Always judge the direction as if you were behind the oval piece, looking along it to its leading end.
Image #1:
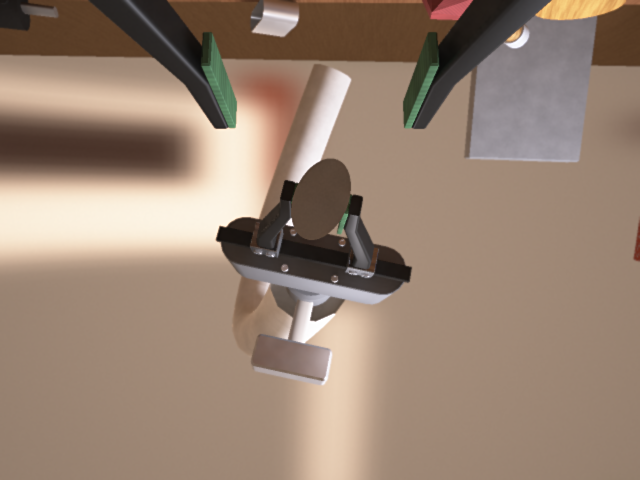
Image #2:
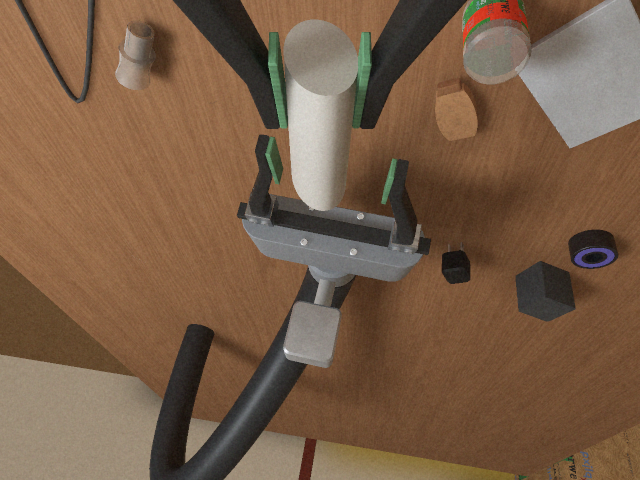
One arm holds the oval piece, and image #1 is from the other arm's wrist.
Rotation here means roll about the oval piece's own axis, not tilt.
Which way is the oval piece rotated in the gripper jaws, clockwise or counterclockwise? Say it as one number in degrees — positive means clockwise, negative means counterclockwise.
-11
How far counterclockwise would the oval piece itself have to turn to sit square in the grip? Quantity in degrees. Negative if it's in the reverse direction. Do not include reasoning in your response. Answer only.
-11
